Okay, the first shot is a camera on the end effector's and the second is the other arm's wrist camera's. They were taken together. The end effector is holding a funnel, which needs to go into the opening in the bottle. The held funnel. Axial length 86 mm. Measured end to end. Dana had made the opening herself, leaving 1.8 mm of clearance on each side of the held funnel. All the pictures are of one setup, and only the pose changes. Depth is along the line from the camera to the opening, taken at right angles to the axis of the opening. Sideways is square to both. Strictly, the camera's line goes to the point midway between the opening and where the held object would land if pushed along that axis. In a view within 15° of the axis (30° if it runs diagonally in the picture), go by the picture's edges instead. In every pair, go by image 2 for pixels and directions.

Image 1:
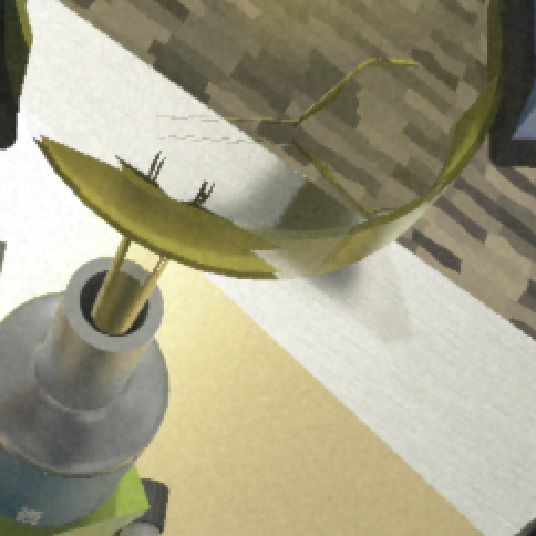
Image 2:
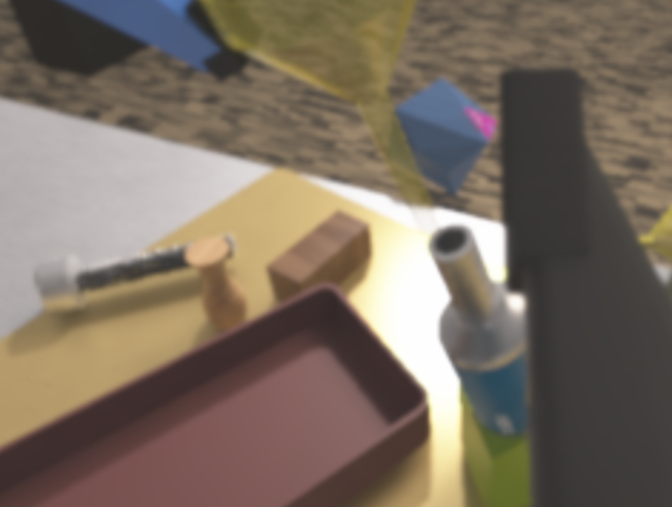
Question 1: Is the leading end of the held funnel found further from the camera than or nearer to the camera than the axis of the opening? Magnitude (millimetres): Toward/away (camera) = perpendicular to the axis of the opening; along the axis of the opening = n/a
nearer, 5.8 mm
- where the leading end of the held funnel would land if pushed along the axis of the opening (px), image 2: (443, 258)
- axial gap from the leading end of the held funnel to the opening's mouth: 13.3 mm

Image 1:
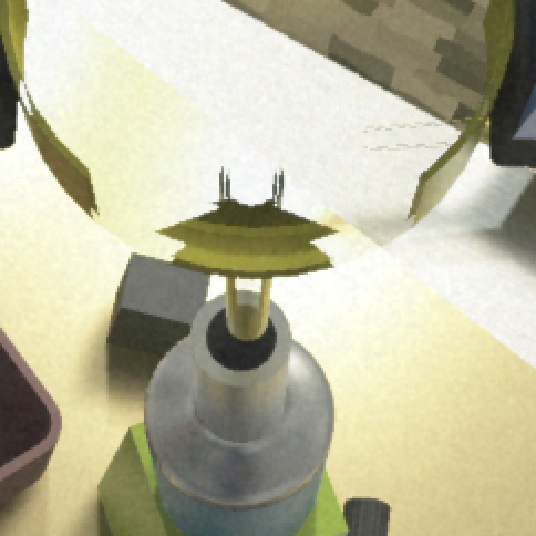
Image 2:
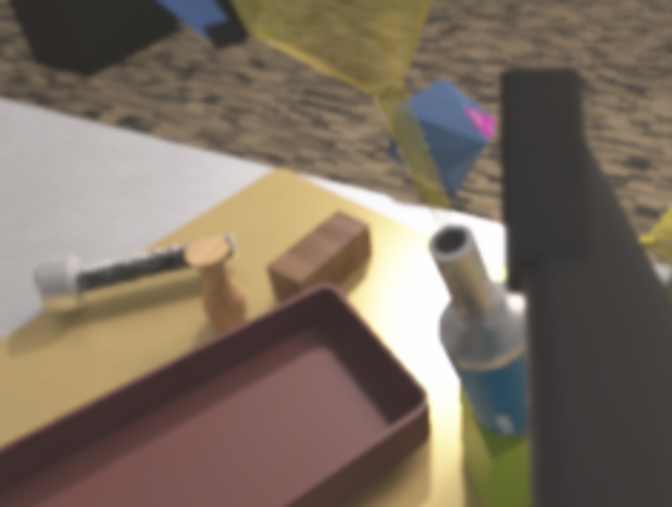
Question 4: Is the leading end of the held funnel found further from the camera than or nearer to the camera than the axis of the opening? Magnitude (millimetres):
nearer, 1.4 mm
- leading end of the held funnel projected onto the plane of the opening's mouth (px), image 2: (453, 242)
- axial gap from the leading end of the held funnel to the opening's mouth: 11.2 mm

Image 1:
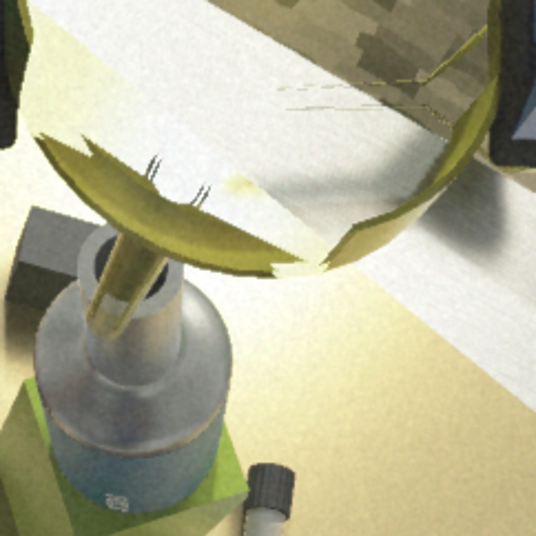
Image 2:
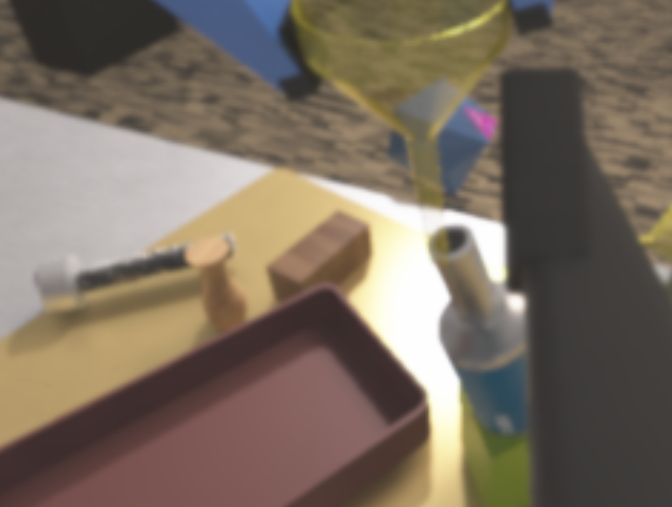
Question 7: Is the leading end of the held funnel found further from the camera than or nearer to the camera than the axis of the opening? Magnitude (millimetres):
nearer, 7.4 mm
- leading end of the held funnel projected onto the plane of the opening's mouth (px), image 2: (439, 264)
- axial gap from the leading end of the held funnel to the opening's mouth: 1.4 mm
